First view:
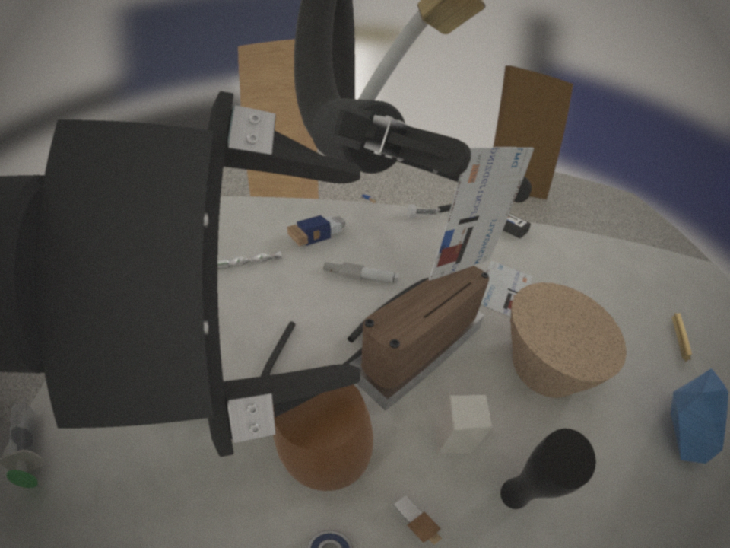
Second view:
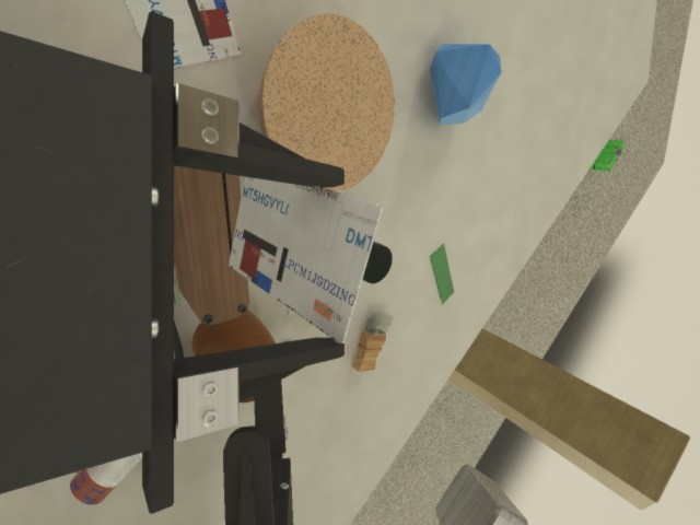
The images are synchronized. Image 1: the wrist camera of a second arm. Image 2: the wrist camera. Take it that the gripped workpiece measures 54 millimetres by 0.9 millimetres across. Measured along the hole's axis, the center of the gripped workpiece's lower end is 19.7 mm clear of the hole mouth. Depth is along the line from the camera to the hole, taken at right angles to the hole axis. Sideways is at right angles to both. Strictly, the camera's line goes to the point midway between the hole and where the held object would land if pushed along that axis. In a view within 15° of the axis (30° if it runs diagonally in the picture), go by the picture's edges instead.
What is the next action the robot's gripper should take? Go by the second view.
Tilt the gripped workpiece's back end 7° to the left and 4° toward the top of the picture, pivoting on its tip. Turn it 15° anticlockwise, as seen from its back end. Move the gripped workpiece 1 mm to the right and 9 mm toward the bottom of the picture. Then guide it straight in.
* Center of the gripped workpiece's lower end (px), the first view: (461,269)
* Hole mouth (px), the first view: (449,298)
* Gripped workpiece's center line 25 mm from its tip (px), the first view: (472,239)
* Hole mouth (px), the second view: (228,222)
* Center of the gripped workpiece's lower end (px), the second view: (238,216)
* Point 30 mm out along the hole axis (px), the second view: (250,237)
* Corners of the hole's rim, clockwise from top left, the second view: (221,174), (225,173), (234,266), (231,266)
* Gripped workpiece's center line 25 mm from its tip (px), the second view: (265,230)
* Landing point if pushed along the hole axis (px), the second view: (224,207)
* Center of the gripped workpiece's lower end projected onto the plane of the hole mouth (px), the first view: (455,292)
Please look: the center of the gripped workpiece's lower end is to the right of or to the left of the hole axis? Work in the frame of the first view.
Right
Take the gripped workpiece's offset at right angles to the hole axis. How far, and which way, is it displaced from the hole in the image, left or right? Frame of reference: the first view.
3 mm right
